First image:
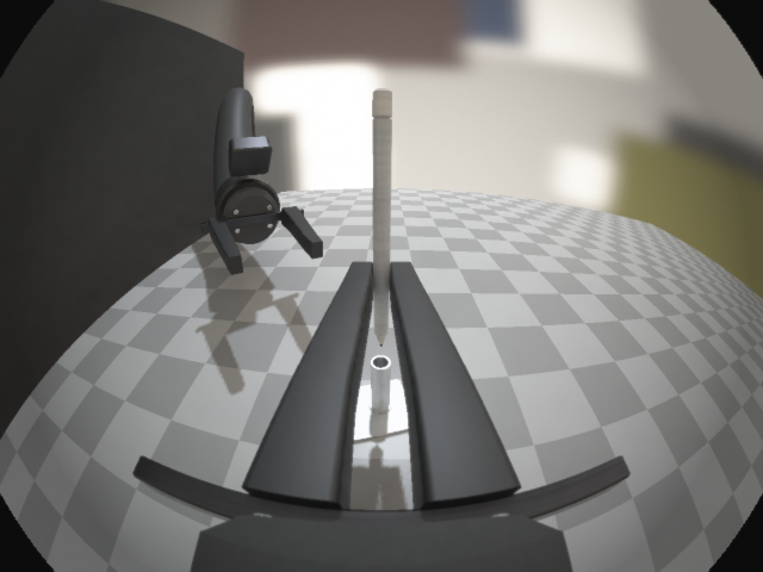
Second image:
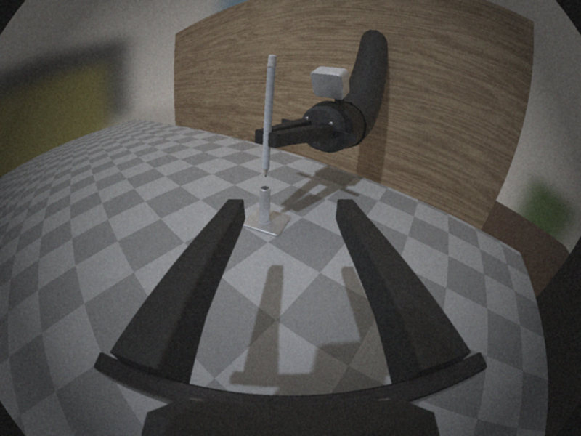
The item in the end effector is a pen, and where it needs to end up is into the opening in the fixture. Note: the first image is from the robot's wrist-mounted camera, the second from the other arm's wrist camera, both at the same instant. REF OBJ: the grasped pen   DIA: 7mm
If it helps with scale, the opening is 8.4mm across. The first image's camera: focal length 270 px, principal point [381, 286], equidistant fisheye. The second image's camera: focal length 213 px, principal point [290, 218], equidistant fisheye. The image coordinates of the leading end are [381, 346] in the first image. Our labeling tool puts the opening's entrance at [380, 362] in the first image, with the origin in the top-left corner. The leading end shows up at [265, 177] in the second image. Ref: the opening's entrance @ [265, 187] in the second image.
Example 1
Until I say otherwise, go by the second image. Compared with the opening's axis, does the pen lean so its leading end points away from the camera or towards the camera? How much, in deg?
0.0°

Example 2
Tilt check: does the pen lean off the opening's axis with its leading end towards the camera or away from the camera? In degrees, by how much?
0.0°

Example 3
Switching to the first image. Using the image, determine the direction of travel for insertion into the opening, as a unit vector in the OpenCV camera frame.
[0.00, 0.87, 0.50]

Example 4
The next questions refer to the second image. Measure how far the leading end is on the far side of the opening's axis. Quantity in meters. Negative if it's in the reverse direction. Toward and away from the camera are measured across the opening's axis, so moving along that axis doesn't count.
0.0003

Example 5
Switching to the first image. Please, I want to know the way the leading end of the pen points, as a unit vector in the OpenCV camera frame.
[0.00, 0.87, 0.49]

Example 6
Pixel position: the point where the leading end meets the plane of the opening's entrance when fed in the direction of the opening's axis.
[381, 362]

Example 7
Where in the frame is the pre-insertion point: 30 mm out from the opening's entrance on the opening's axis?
[380, 316]

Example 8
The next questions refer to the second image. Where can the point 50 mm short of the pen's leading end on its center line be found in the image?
[267, 125]

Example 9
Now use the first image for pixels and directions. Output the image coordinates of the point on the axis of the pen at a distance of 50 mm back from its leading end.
[381, 252]

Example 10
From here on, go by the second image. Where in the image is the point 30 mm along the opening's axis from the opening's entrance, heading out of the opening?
[266, 159]

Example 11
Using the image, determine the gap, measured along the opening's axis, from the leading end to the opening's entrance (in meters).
0.0116 m

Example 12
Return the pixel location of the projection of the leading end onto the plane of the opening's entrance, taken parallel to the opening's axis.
[265, 187]
